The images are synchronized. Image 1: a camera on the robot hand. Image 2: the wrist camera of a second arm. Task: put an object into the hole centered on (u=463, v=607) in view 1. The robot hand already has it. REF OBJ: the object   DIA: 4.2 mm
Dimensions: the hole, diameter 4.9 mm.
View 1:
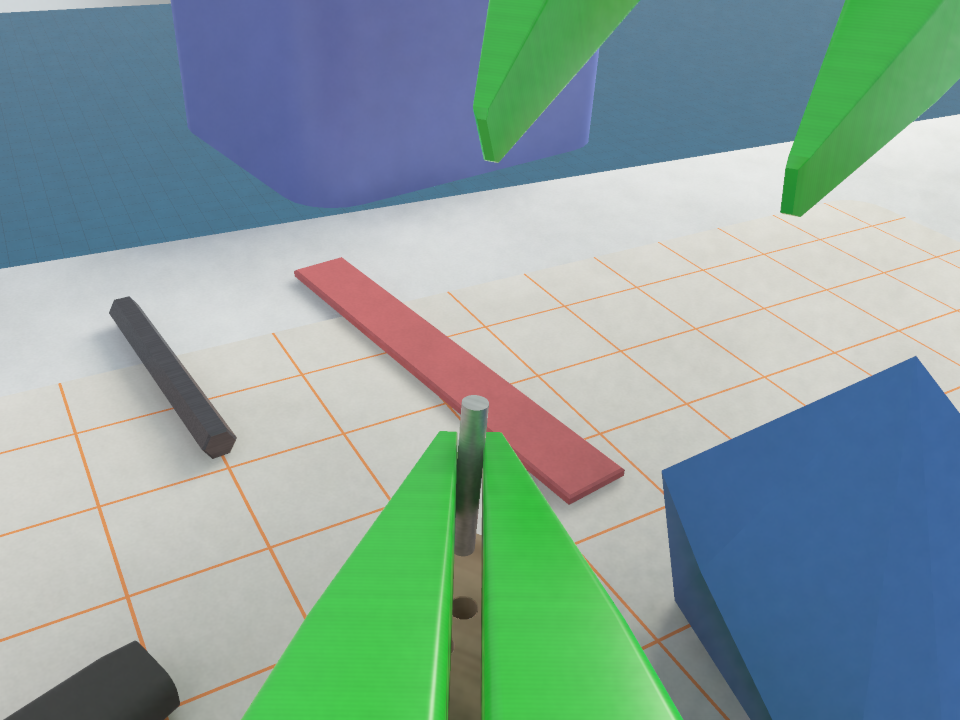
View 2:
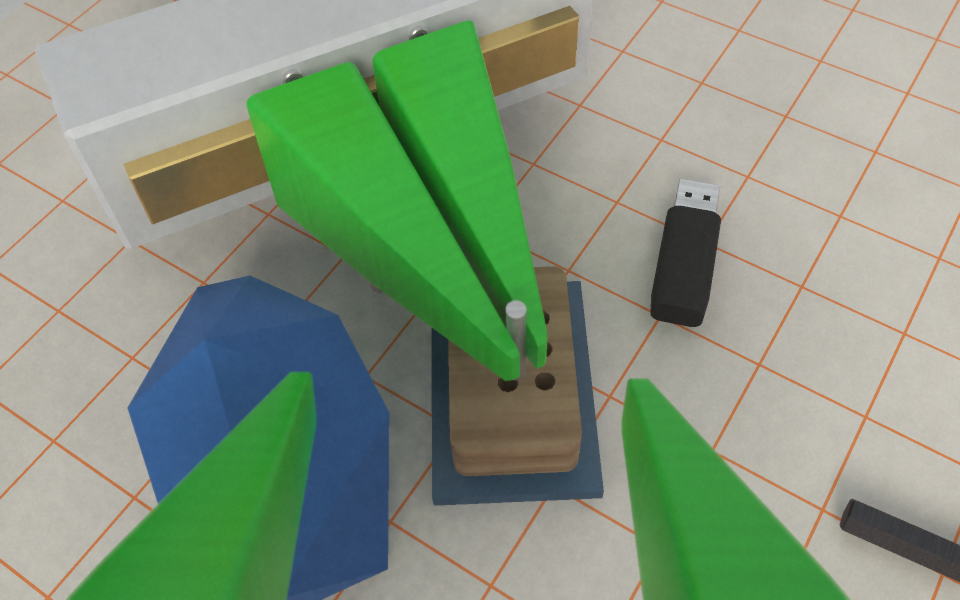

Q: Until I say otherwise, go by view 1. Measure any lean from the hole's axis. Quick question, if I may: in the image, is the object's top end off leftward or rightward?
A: It is off 2° rightward.

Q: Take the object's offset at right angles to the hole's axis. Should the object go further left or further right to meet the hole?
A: right

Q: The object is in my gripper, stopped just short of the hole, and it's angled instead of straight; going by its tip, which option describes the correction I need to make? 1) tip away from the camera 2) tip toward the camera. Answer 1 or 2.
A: 1

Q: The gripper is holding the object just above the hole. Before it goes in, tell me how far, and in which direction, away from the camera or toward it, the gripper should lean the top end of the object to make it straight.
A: 2 degrees, toward the camera

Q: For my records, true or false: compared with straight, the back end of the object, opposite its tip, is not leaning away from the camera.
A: False

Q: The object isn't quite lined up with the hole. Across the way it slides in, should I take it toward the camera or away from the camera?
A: toward
